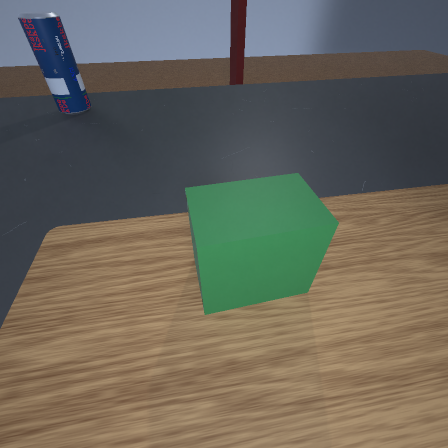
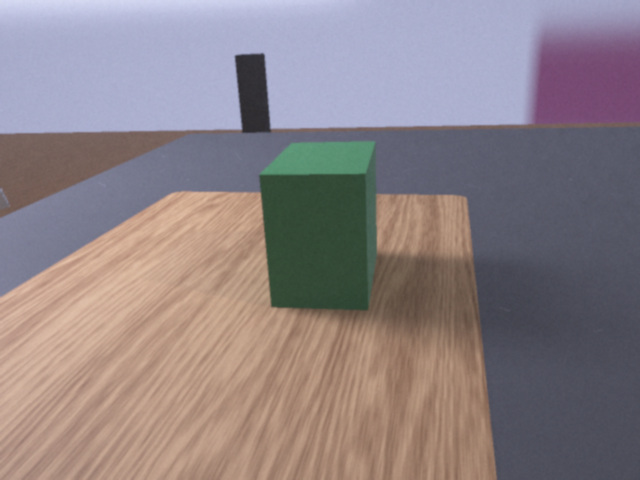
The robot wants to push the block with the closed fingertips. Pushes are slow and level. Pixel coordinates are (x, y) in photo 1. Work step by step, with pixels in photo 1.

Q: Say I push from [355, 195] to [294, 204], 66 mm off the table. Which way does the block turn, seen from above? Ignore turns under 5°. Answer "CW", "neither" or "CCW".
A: Center of mass: [251, 244]
Looking along the push, its line passes 1 mm left of the center of mass.
That leaves almost no lever to turn it.
Answer: neither
